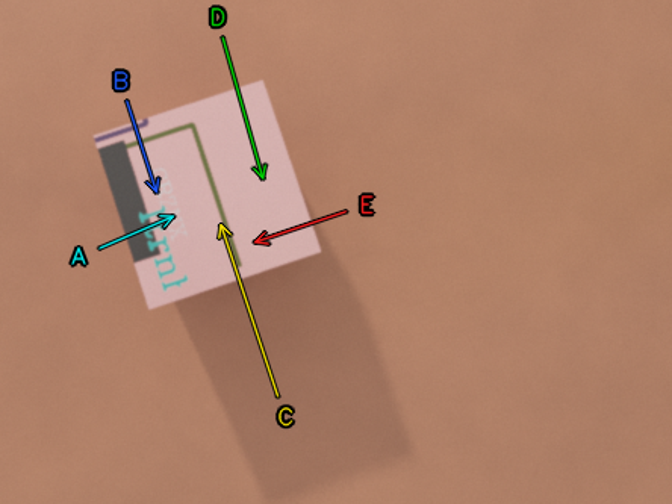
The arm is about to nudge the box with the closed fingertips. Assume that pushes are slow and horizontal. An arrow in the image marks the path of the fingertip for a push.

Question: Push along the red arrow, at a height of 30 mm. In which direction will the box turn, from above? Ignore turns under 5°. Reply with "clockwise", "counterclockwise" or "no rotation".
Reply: clockwise
